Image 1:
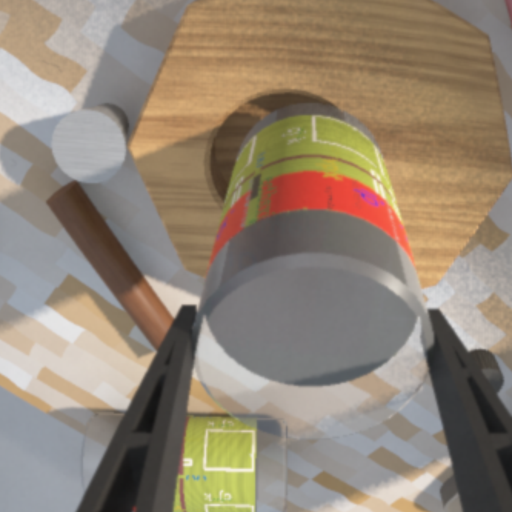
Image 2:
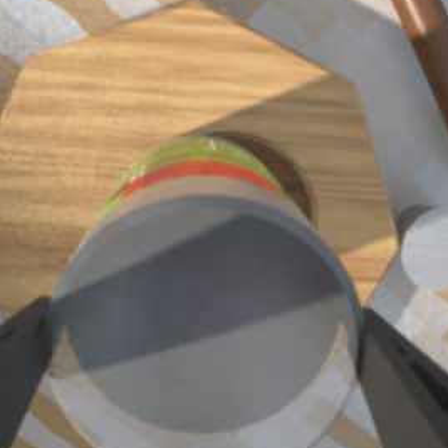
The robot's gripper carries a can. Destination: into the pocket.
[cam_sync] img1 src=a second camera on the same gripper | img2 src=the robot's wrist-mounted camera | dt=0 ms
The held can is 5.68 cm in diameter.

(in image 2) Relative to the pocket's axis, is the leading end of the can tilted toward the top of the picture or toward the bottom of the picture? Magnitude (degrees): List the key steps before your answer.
Leading end at (197, 219)
50 mm back along its center line: (199, 261)
If it were straight, that would be at (192, 266)
The difference has a component of 5.1 px toward the top of the picture
At about 3.66 px/mm, that's 5.1 / 3.66 = 1.4 mm
Its back end leans asin(1.4 / 50) = 2° that way, so its leading end points toward the bottom of the picture
Answer: 2° down

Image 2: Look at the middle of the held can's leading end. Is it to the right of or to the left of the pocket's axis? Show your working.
Leading end at (197, 219), pocket at (226, 223)
Gap along the axis ≈ 1.4 mm
Pushed straight in, it lands at (197, 218)
Its miss has a component of 29.2 px to the left
Scale that way ≈ 2.97 px/mm
Offset = 29.2 / 2.97 = 9.8 mm
Answer: left

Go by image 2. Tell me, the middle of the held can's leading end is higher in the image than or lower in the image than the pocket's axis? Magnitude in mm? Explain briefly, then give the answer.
Leading end at (197, 219), pocket at (226, 223)
Gap along the axis ≈ 1.4 mm
Pushed straight in, it lands at (197, 218)
Its miss has a component of 4.7 px toward the top of the picture
Scale that way ≈ 2.89 px/mm
Offset = 4.7 / 2.89 = 1.6 mm
Answer: 1.6 mm higher

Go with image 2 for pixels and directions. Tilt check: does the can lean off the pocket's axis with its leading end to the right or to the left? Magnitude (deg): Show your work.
Leading end at (197, 219)
50 mm back along its center line: (199, 261)
If it were straight, that would be at (192, 266)
The difference has a component of 7.1 px to the right
At about 3.85 px/mm, that's 7.1 / 3.85 = 1.8 mm
Its back end leans asin(1.8 / 50) = 2° that way, so its leading end points to the left
Answer: 2° left
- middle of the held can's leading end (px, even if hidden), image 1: (309, 171)
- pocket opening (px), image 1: (284, 166)
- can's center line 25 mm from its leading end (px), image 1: (310, 199)
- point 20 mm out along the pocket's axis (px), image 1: (284, 186)
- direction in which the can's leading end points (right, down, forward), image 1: [0.02, -0.58, 0.81]
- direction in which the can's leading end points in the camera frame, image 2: [0.01, -0.11, 0.99]
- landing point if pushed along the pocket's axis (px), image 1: (309, 170)
